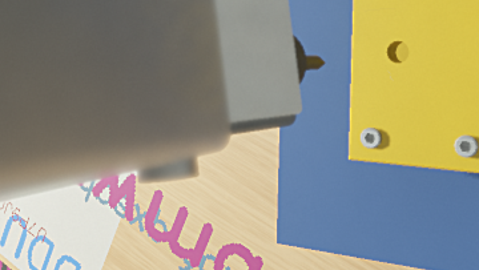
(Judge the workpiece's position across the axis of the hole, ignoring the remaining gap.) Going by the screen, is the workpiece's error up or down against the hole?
The error is down on the screen.
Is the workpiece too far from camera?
Yes
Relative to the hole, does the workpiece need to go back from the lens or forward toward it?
Forward toward the lens, 4.7 mm.
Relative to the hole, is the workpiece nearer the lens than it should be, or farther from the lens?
Farther
